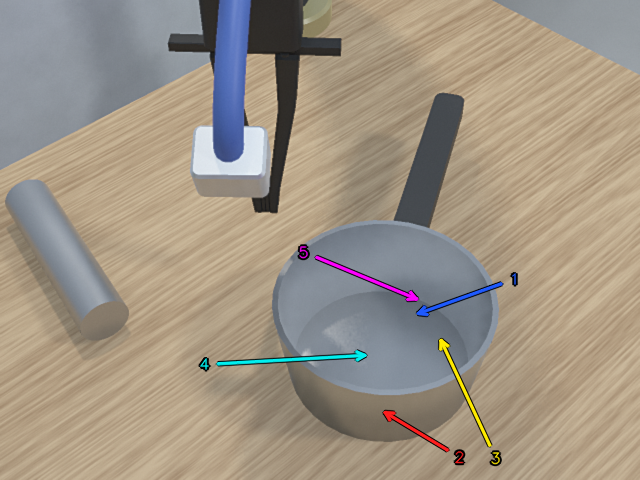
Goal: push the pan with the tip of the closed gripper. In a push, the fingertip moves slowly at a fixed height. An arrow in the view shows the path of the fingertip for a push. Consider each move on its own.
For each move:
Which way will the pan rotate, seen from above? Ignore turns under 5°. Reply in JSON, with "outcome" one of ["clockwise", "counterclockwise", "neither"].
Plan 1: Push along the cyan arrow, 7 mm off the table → {"outcome": "counterclockwise"}
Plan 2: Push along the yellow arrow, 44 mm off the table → {"outcome": "counterclockwise"}
